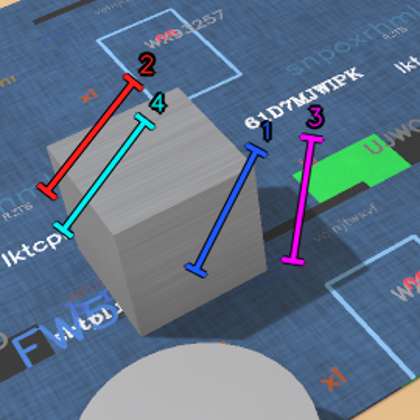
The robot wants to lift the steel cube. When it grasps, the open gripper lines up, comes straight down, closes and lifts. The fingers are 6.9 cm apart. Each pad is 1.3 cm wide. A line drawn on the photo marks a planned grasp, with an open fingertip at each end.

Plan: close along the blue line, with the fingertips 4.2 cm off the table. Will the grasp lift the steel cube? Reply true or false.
false
